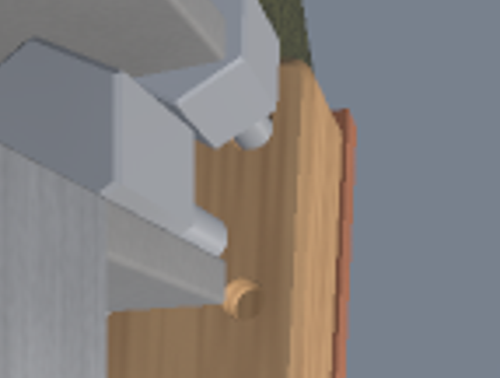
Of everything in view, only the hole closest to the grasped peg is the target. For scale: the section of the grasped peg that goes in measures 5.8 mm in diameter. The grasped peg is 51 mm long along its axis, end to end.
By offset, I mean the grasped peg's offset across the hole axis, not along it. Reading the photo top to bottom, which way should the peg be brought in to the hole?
Toward the bottom
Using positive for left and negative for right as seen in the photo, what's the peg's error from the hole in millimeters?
-2 mm
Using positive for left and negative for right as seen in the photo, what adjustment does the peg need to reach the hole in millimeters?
+2 mm
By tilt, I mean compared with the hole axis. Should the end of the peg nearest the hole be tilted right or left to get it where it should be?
left
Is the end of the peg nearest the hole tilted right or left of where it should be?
right
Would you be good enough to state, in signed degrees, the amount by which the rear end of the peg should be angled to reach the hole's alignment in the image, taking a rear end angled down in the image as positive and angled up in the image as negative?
-1.8°
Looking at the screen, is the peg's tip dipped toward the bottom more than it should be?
No
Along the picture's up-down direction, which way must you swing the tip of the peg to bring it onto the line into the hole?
Downward
